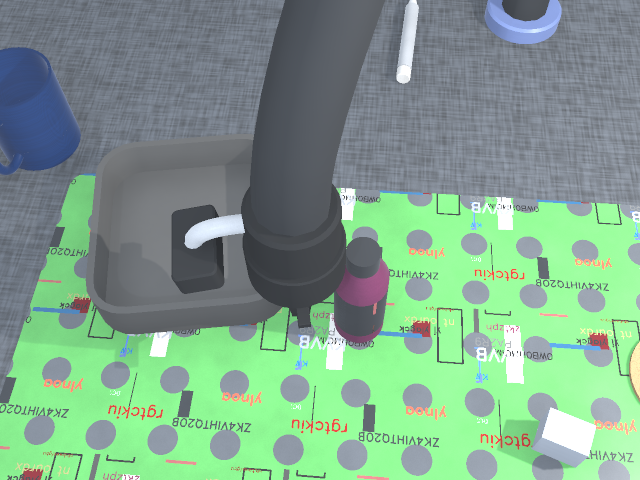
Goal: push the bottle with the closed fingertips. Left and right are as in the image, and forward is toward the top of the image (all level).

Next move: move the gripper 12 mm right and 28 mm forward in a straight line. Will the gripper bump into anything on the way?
Yes
